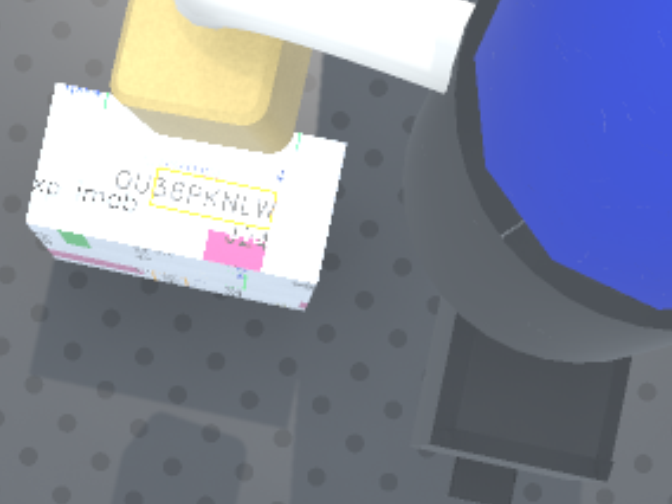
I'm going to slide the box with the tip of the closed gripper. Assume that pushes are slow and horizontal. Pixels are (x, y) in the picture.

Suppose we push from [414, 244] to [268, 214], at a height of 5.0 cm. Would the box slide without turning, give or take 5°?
Yes.
